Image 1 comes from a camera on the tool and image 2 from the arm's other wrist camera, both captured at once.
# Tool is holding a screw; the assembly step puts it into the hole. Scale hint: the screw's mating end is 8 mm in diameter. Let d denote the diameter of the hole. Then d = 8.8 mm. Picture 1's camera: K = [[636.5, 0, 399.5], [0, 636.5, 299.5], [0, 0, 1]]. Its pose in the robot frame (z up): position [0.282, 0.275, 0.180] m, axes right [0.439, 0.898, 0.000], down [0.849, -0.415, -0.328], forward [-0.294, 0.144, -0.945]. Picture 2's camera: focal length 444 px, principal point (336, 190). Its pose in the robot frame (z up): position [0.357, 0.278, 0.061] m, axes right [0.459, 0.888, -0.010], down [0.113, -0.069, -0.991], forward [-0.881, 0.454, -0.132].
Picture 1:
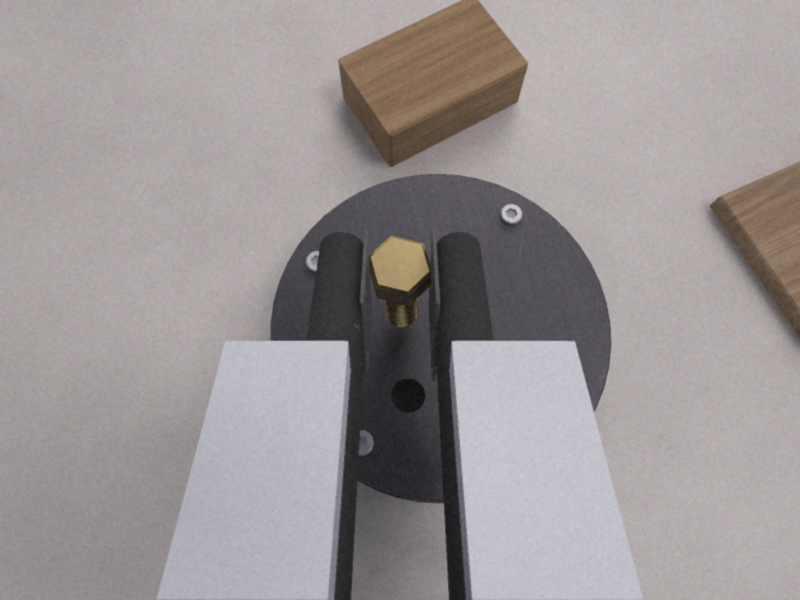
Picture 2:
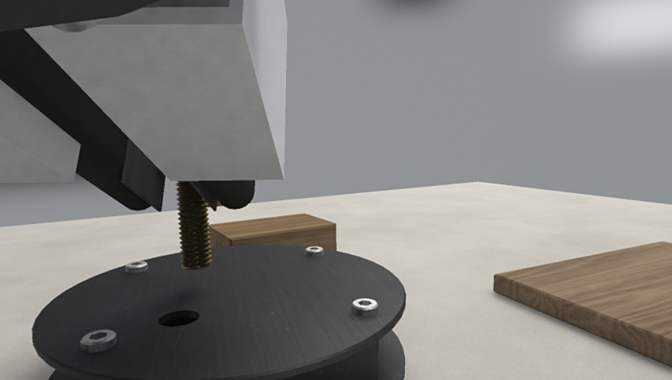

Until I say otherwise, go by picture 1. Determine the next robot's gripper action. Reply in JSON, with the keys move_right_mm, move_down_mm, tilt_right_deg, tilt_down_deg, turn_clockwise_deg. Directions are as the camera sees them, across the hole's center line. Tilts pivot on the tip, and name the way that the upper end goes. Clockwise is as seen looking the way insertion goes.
{"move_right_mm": 1.5, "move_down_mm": 20.2, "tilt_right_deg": 1, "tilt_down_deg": 0, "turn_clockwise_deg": 0}
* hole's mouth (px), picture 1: (408, 395)
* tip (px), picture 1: (402, 313)
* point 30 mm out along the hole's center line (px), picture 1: (409, 368)
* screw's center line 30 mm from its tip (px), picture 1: (400, 268)
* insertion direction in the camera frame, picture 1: [0.00, 0.33, 0.94]
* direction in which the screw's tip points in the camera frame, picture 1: [0.02, 0.33, 0.94]
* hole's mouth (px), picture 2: (179, 318)
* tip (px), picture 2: (196, 265)
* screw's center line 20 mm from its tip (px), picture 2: (191, 191)
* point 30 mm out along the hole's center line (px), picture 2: (171, 185)
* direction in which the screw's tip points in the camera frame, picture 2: [0.03, 0.99, 0.13]
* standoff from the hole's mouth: 5.8 mm
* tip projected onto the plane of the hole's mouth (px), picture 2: (197, 286)
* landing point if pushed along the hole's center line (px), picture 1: (402, 319)
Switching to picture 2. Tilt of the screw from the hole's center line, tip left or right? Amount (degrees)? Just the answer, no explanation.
right, 1 degree
